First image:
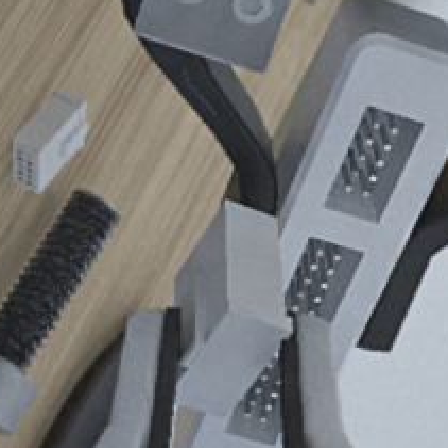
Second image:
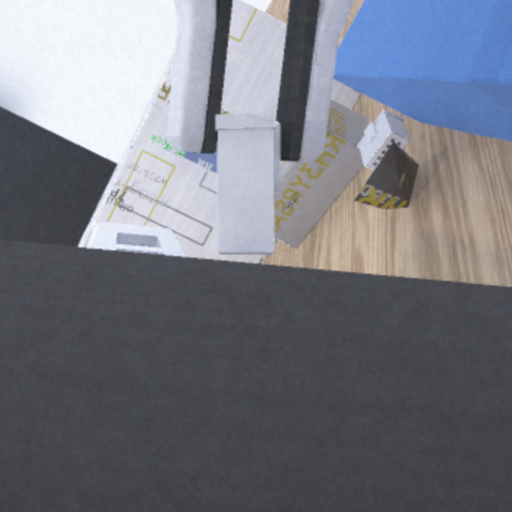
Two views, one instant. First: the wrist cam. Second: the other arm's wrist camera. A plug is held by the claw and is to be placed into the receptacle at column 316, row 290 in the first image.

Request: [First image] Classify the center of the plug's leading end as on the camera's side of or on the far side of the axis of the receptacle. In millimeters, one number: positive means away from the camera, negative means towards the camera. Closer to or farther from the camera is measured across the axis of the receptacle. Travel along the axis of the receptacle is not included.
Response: -9

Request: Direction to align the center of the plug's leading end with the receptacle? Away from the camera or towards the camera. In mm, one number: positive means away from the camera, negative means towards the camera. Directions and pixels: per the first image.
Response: 9

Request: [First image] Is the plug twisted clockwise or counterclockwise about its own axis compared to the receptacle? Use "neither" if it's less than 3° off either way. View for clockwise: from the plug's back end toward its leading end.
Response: clockwise
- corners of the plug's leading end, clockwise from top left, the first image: (225, 197), (276, 216), (224, 292), (174, 275)
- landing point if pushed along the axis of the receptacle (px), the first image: (225, 235)
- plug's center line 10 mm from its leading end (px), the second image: (243, 186)

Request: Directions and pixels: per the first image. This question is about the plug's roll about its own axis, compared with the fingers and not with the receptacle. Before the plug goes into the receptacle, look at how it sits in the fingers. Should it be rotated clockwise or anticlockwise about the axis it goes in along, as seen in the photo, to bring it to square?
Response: It should be rotated anticlockwise.
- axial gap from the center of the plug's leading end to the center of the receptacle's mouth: 3 mm
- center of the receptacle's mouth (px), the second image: (141, 258)
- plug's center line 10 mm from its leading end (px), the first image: (225, 305)

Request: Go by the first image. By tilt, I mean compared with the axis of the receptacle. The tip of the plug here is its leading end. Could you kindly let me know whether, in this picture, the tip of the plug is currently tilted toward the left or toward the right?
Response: The tip is tilted toward the left.

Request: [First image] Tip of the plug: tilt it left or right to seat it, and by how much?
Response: Right by 2°
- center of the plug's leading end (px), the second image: (243, 254)
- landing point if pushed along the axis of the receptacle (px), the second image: (241, 272)
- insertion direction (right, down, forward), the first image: [0.02, -0.38, 0.93]
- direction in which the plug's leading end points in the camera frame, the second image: [0.00, 1.00, -0.03]

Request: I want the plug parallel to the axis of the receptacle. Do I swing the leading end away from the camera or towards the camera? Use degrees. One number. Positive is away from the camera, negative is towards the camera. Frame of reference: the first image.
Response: 10

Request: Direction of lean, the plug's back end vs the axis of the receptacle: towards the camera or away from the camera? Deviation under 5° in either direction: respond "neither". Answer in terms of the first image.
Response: away
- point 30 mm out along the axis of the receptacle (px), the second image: (160, 61)

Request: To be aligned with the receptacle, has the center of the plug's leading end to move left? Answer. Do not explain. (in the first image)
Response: no
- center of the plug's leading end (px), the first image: (224, 246)

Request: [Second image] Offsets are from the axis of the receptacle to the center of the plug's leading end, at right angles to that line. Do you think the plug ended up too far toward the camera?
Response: Yes

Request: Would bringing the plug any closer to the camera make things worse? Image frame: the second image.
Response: Yes
